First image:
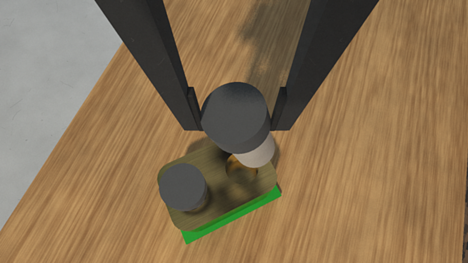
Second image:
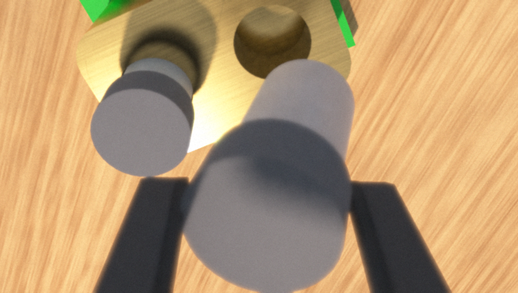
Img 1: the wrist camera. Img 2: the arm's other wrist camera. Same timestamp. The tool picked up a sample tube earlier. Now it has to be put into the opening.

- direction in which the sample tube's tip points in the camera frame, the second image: [0.21, -0.47, 0.85]
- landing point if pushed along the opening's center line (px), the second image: [294, 42]

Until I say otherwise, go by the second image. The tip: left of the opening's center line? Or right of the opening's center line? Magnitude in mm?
6.9 mm right
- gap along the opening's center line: 46.2 mm
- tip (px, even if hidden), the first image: [254, 148]
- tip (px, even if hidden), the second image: [306, 103]
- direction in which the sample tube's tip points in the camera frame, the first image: [0.24, 0.35, 0.91]

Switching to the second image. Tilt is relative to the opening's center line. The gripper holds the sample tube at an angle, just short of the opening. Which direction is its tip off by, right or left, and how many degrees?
Right, 13.6 degrees

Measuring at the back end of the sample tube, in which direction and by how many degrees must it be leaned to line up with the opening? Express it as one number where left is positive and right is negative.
-13.6°
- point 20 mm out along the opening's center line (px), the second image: [274, 66]

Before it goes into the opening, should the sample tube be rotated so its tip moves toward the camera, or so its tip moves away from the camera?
It should be rotated so its tip moves toward the camera.
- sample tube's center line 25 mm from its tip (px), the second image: [288, 151]
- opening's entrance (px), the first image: [241, 167]
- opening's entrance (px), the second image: [272, 43]
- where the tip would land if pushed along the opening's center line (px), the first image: [251, 166]
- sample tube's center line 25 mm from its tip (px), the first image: [246, 134]
